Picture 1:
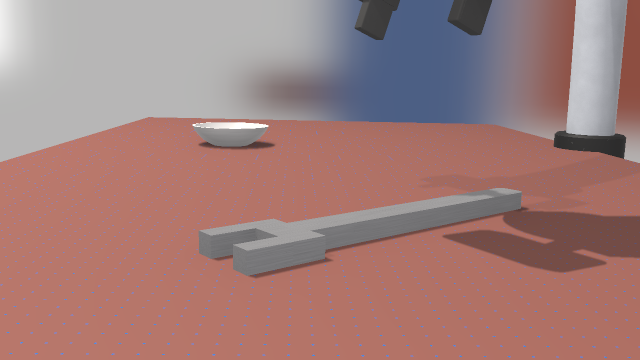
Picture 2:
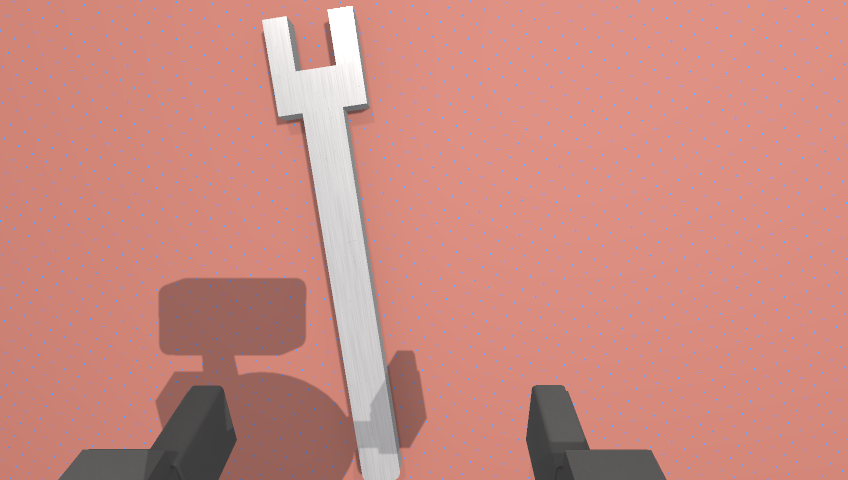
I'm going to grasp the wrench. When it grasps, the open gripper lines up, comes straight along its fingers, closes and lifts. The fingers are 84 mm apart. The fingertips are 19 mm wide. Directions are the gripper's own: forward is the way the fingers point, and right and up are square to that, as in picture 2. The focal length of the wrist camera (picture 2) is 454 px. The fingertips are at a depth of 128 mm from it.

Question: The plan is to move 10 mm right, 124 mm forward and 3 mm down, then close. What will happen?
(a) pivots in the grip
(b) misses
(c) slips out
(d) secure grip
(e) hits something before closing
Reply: e

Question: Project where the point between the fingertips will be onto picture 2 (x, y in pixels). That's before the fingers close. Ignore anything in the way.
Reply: [420, 238]
